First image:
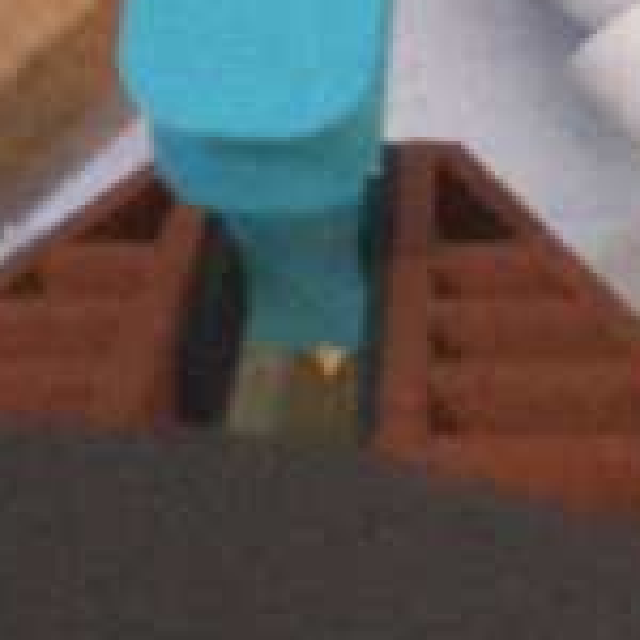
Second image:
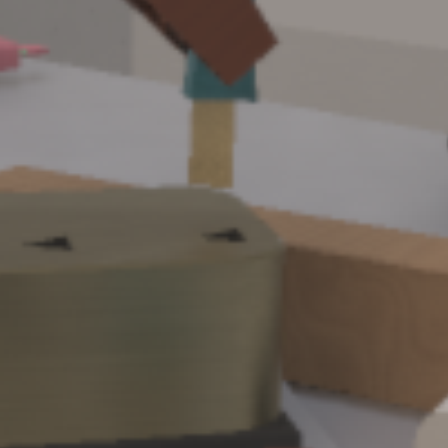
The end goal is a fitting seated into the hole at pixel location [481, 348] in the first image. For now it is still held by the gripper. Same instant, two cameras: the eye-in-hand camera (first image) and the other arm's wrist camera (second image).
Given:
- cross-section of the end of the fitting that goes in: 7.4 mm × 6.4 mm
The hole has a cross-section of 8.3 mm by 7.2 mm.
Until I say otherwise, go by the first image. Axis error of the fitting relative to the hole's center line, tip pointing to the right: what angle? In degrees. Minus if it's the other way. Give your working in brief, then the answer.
Tip at [333, 325]
50 mm back along its center line: [285, 95]
If it were straight, that would be at [356, 139]
The difference has a component of 71.7 px to the left
At about 17.17 px/mm, that's 71.7 / 17.17 = 4.2 mm
Its upper end leans asin(4.2 / 50) = 5° that way, so its tip points to the right
Final answer: +5

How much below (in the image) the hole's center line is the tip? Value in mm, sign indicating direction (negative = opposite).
-0.6

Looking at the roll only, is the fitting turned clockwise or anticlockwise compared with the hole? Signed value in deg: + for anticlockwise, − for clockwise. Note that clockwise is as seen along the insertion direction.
-5

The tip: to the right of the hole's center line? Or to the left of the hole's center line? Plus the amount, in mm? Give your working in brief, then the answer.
Tip at [333, 325], hole at [481, 348]
Gap along the axis ≈ 4.9 mm
Pushed straight in, it lands at [331, 338]
Its miss has a component of 149.9 px to the left
Scale that way ≈ 12.12 px/mm
Offset = 149.9 / 12.12 = 12.4 mm
Final answer: left, 12.4 mm

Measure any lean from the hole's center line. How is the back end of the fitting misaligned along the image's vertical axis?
Tilted up
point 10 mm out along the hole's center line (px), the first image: [493, 321]
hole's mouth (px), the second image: [227, 236]
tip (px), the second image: [214, 185]
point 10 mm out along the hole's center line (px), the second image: [228, 172]
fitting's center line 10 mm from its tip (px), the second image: [217, 122]
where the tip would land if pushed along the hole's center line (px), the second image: [214, 215]

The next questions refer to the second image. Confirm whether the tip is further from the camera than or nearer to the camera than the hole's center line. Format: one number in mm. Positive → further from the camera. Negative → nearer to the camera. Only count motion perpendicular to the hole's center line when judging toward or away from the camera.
+12.2

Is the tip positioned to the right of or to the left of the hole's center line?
left

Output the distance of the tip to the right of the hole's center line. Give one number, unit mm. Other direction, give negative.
-2.0
